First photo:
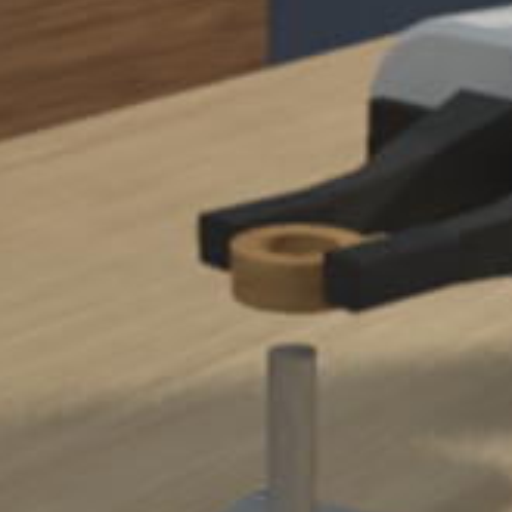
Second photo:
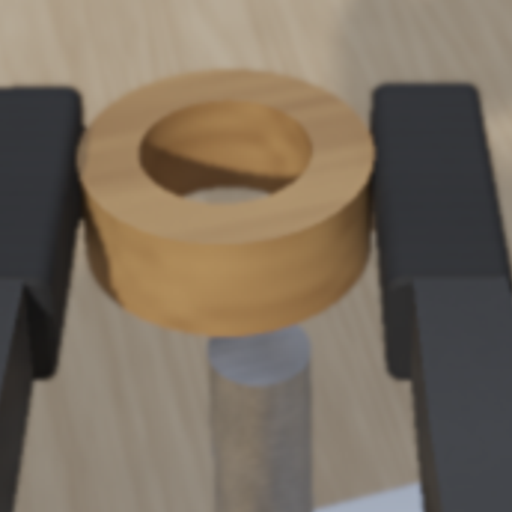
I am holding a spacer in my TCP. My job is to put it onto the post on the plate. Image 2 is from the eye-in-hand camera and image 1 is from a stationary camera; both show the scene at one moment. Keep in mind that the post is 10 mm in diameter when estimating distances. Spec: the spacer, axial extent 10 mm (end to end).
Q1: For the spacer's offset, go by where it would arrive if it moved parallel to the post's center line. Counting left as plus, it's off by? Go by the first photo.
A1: -1 mm
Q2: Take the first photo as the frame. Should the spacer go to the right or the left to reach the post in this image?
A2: The left
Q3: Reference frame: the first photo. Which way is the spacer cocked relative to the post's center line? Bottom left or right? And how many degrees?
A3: 0°
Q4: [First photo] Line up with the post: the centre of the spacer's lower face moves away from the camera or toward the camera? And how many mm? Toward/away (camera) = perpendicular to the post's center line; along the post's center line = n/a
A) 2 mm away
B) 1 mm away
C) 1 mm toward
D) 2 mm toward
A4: A
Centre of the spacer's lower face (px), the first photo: (299, 294)
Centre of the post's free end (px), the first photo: (292, 351)
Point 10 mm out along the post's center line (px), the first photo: (292, 303)
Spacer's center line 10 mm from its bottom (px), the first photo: (299, 245)
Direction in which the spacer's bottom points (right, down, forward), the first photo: [-0.01, 0.96, 0.29]
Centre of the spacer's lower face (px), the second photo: (228, 240)
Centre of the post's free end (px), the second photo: (258, 348)
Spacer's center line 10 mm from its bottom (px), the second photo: (225, 152)
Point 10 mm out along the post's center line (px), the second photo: (256, 266)
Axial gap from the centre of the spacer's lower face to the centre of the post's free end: 13 mm
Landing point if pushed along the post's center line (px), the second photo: (232, 345)
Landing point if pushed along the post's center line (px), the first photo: (298, 354)
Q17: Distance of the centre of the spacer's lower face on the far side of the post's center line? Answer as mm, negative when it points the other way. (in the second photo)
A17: 1
